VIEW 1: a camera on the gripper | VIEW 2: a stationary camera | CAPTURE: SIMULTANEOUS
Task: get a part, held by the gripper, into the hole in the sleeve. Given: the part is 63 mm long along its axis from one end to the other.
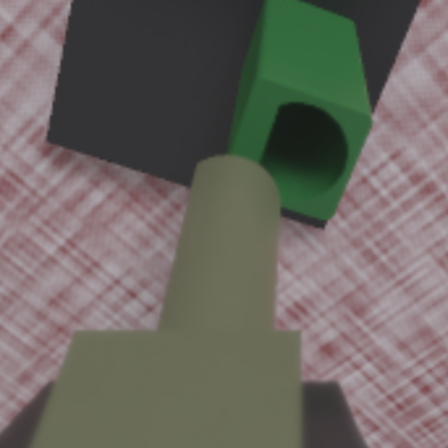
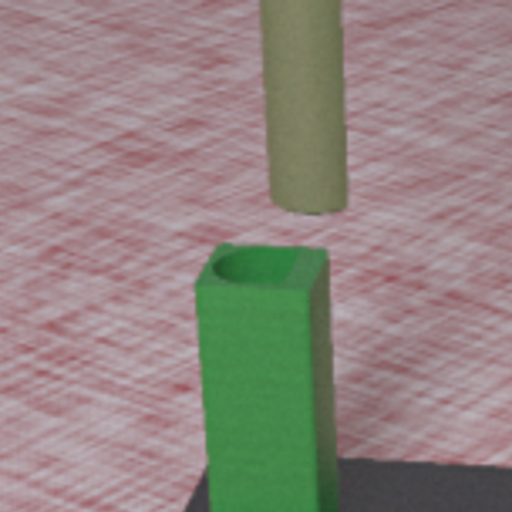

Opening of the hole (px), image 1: [295, 153]
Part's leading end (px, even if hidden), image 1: [229, 200]
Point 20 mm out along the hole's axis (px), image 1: [295, 219]
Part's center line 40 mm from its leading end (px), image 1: [201, 385]
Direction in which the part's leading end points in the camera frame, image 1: [0.00, -0.59, 0.81]
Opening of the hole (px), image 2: [262, 266]
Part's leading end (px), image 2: [316, 200]
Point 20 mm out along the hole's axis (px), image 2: [255, 136]
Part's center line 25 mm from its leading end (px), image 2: [309, 32]
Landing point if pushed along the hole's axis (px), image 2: [318, 253]
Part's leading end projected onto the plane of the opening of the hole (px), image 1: [233, 174]
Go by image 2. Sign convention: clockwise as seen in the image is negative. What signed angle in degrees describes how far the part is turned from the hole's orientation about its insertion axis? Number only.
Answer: 19.7
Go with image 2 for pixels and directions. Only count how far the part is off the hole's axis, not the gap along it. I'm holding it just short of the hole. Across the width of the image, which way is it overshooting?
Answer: To the right.
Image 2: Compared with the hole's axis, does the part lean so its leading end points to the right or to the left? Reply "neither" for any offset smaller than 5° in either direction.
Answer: neither
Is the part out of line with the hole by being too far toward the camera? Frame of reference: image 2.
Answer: No
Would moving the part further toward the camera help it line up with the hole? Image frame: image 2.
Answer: Yes
